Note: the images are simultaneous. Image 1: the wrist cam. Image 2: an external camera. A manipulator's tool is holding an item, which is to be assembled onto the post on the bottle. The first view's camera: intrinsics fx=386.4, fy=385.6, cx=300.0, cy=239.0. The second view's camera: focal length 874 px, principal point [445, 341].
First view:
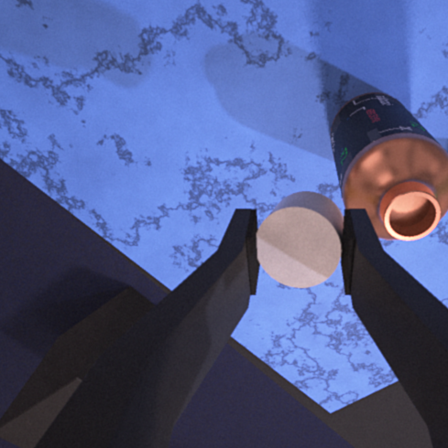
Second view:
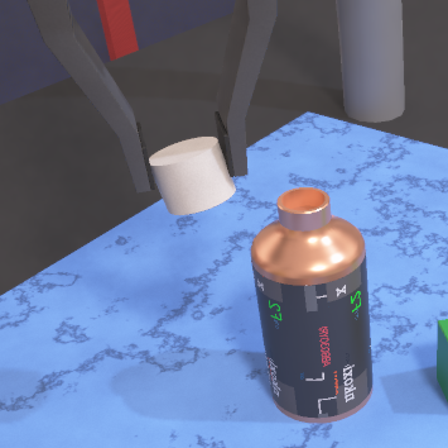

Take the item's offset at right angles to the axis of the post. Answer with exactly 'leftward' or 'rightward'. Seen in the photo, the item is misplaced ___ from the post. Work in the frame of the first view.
leftward
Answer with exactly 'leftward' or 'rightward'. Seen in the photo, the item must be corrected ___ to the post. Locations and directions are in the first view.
rightward
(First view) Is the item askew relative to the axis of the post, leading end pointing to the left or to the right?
Right
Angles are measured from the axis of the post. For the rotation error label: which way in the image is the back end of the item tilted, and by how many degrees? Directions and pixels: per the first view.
Left, 6°
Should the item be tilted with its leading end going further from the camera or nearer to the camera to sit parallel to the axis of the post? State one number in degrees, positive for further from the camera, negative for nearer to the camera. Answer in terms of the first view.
-14
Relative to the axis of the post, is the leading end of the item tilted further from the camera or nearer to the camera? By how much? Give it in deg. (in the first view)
Further, 14 deg
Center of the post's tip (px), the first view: [412, 217]
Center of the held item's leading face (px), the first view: [307, 227]
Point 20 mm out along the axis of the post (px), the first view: [425, 242]
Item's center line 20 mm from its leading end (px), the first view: [298, 246]
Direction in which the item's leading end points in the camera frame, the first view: [0.18, -0.36, 0.92]
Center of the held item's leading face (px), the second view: [202, 199]
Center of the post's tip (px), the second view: [303, 199]
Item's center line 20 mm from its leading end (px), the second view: [184, 156]
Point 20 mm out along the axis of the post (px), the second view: [299, 159]
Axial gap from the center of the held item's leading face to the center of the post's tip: 8.4 mm
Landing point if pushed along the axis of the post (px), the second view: [205, 216]
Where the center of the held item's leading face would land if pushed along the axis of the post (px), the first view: [307, 217]
